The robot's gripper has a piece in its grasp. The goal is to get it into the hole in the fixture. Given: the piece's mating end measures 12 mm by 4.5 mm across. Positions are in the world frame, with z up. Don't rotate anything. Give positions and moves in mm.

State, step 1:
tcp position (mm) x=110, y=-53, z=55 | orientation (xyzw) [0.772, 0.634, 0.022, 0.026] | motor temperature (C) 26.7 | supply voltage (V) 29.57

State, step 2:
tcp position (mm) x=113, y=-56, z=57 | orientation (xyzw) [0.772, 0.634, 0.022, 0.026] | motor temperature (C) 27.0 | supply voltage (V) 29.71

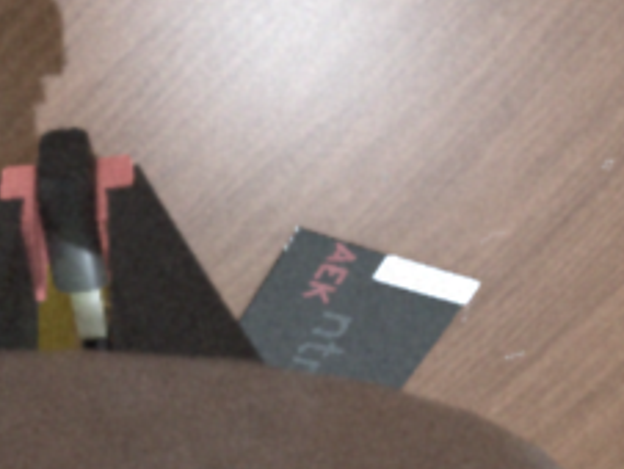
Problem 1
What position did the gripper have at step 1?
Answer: x=110, y=-53, z=55
